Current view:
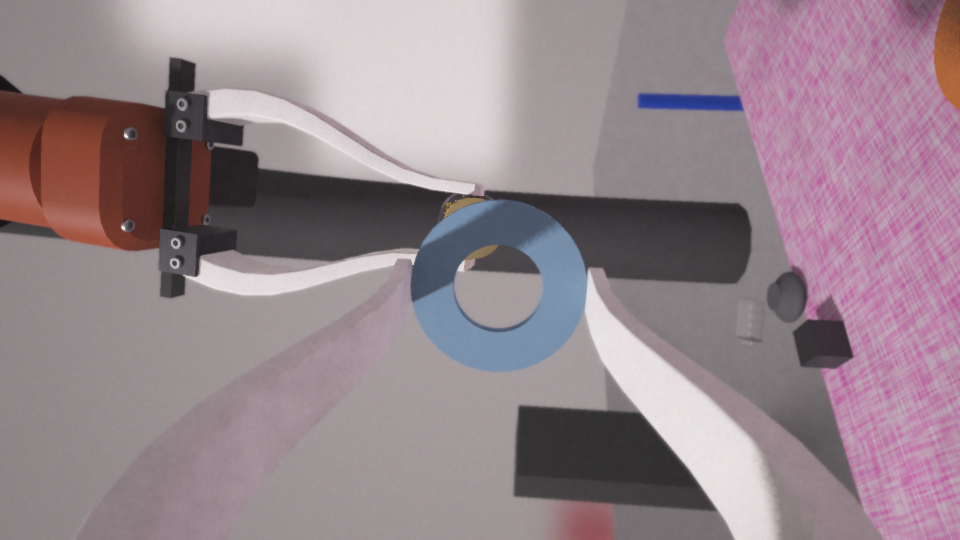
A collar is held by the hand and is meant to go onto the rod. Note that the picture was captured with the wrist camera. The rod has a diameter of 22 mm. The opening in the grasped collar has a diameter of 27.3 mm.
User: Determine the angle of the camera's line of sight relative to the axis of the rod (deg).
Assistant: 5°

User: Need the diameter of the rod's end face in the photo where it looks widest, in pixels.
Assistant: 61 px

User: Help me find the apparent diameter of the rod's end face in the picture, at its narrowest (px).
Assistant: 60 px

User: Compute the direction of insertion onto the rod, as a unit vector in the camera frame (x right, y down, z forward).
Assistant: [-0.06, -0.15, 0.99]

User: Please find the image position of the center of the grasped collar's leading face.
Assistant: [498, 286]

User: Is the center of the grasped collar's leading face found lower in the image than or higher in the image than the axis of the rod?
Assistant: Lower

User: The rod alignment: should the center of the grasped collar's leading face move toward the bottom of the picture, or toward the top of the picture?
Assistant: Up

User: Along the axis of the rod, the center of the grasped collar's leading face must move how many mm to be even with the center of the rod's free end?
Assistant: Unclear from nearly end-on: probably 23 to 44 mm. A look from the side would settle it.

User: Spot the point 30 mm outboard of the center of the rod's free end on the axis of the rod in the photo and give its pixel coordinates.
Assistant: [477, 236]

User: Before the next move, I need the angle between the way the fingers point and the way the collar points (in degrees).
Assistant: 12°

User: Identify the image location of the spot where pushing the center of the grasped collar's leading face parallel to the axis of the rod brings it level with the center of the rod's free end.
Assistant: [490, 270]

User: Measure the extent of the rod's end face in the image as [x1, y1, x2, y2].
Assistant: [442, 198, 503, 258]

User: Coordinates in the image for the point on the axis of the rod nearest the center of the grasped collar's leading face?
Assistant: [477, 236]

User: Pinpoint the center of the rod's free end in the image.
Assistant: [473, 228]

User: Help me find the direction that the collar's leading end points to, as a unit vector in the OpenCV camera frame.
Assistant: [0.05, -0.21, 0.98]
